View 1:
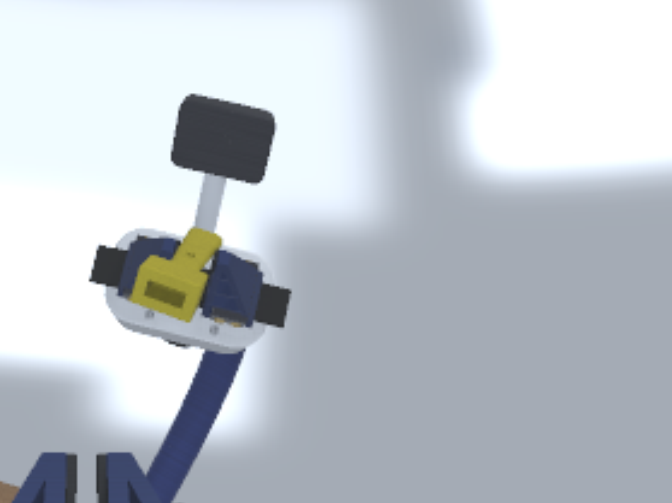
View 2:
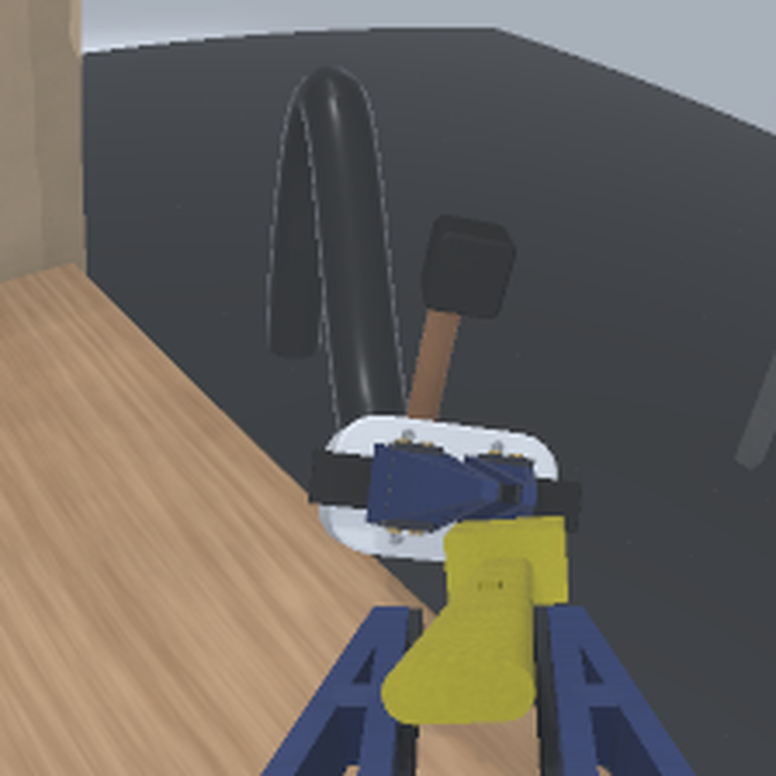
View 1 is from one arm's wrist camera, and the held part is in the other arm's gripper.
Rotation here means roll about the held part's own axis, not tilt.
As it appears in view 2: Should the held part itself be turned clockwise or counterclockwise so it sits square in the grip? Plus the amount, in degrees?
4.7° clockwise
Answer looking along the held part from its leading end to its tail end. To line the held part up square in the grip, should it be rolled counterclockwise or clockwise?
counterclockwise
